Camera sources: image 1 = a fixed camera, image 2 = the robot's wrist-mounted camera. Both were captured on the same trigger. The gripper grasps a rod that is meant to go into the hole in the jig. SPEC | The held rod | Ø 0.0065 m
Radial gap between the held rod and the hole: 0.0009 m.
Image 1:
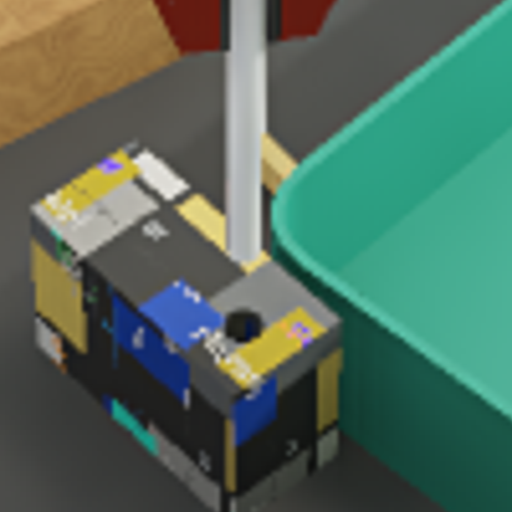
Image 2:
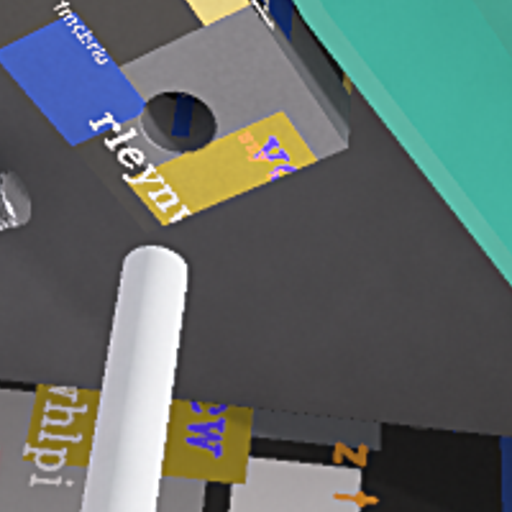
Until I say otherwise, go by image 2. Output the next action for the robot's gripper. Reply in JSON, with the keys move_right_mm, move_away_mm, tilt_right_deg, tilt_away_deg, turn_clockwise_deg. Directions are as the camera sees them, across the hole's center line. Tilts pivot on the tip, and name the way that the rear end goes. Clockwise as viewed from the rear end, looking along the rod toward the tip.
{"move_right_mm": -0.1, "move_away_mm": -0.3, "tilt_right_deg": 0, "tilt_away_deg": 0, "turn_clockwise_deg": 0}
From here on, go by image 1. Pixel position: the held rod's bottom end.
x=243, y=249
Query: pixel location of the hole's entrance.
x=243, y=325
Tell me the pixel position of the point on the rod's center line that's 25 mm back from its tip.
x=244, y=162
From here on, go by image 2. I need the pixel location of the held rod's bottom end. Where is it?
x=155, y=270
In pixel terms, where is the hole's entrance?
x=178, y=124
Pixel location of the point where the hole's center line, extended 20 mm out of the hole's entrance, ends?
x=158, y=248
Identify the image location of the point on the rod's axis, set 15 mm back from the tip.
x=138, y=378
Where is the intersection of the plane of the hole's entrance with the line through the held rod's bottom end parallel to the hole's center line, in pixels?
x=178, y=126
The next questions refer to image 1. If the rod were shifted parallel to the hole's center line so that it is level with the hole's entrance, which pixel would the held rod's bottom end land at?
x=243, y=326
